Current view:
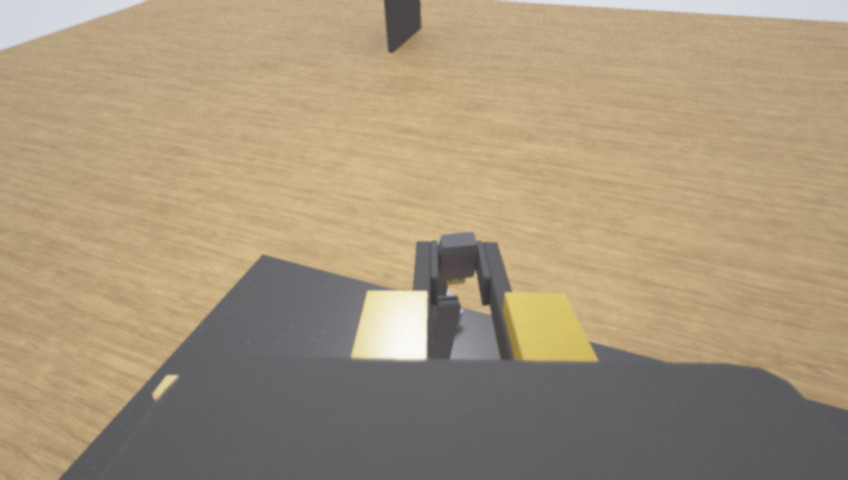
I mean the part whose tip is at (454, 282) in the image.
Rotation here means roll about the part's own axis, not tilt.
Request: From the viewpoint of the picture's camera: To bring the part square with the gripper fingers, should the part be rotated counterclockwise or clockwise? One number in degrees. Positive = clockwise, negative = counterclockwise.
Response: 7
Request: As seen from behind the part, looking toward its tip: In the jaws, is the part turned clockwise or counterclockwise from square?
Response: counterclockwise
